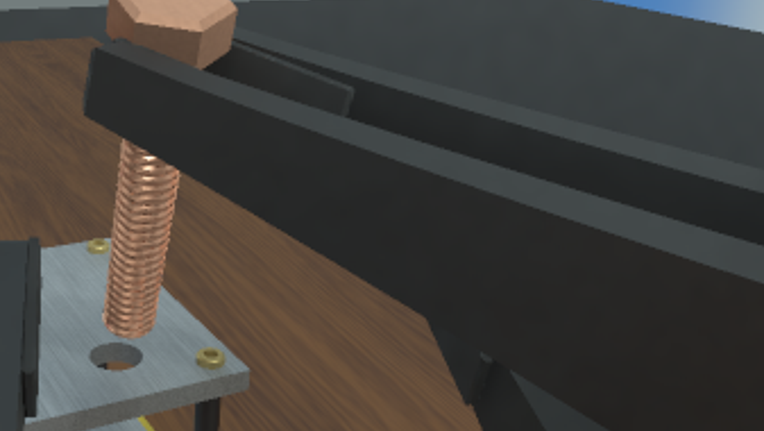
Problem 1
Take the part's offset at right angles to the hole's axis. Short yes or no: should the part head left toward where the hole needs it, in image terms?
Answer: Yes

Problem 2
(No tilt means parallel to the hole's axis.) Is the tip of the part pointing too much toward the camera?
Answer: No

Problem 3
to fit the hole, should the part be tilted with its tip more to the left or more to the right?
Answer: right

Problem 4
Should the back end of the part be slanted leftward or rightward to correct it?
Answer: It should be slanted leftward.

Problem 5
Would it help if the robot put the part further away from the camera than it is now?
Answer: Yes

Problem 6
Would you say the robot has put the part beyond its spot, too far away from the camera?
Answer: No

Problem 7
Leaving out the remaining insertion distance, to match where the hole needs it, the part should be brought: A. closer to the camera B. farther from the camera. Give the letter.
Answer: B
